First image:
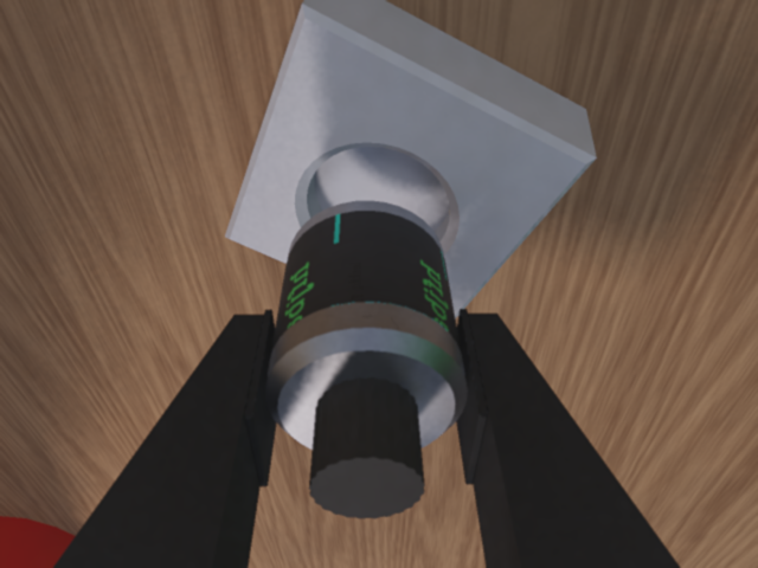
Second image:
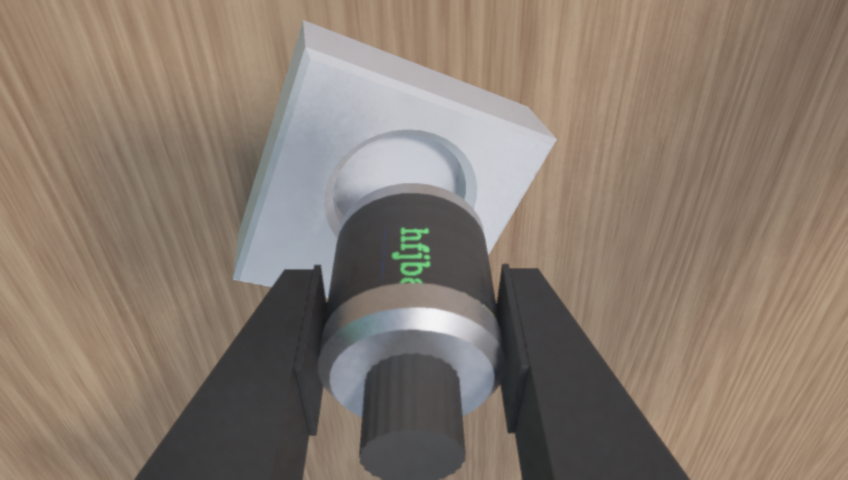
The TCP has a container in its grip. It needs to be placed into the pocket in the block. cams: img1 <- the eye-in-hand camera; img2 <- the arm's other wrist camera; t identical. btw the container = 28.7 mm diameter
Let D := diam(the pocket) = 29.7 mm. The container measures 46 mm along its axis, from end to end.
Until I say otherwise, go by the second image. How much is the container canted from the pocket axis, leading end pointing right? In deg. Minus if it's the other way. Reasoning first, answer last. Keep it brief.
Leading end at (411,237)
30 mm back along its center line: (412,360)
If it were straight, that would be at (446,348)
The difference has a component of 36.3 px left
At about 6.43 px/mm, that's 36.3 / 6.43 = 5.6 mm
Its back end leans asin(5.6 / 30) = 11° that way, so its leading end points right
=> +11

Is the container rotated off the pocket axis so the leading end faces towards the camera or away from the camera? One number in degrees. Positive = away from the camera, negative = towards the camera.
-2

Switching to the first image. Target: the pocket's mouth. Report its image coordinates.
(375,216)

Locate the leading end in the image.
(366,260)

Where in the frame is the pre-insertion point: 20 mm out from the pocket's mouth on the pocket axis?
(357,284)

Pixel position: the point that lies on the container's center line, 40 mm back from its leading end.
(366,446)

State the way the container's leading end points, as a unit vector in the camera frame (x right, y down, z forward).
[-0.02, -0.64, 0.76]

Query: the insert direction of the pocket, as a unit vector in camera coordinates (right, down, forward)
[0.16, -0.69, 0.71]

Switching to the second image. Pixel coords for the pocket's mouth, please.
(402,201)

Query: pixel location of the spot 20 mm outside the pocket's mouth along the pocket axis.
(420,256)

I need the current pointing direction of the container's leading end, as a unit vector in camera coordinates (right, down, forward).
[-0.02, -0.64, 0.76]

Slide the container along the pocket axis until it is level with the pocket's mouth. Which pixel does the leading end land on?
(400,201)

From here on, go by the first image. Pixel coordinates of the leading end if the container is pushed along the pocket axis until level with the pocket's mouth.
(377,217)
